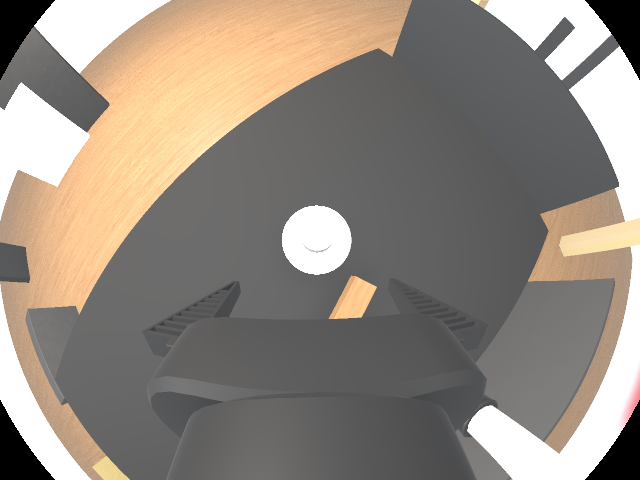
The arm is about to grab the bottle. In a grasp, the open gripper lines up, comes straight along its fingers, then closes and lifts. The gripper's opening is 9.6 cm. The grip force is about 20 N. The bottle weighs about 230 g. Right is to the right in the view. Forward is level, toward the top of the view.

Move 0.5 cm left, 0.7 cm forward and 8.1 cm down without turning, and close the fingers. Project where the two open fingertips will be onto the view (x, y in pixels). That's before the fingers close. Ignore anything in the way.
(261, 274) and (357, 273)

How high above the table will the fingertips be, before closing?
7.2 cm

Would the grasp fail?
Yes.

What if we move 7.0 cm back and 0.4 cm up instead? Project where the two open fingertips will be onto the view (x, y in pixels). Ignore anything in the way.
(243, 386) and (386, 383)

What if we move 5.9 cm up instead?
(193, 295) and (435, 290)

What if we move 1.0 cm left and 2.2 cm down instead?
(237, 284) and (366, 283)

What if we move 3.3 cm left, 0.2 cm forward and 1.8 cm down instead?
(207, 279) and (335, 280)
